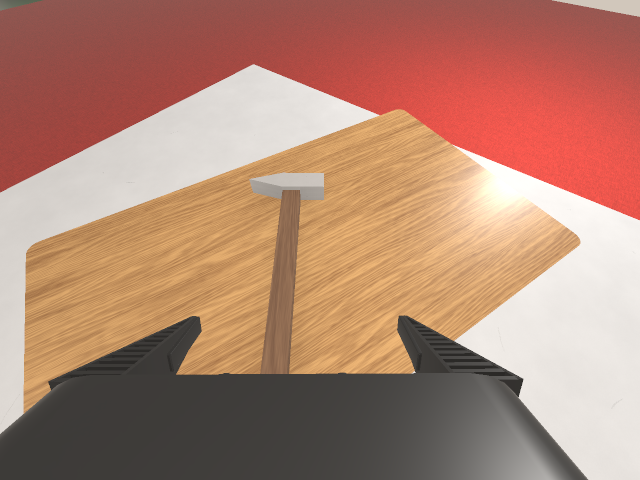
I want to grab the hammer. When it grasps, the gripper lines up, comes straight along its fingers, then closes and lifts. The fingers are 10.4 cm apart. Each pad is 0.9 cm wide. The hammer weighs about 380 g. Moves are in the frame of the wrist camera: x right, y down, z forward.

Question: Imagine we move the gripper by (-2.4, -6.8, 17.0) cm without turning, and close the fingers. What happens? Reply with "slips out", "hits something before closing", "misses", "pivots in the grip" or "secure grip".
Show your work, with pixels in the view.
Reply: Open fingertips: (246, 220) and (334, 219)
Their height above the table: 1.0 cm
Way in: clear.
The fingers overlap it by 1.8 cm from their tips.
Width at the pads: 2.1 cm
Once gripped, the pads press on it head-on.
Weight: about 380 g
Center of mass: (293, 196)
The pads can hold that.
Answer: secure grip
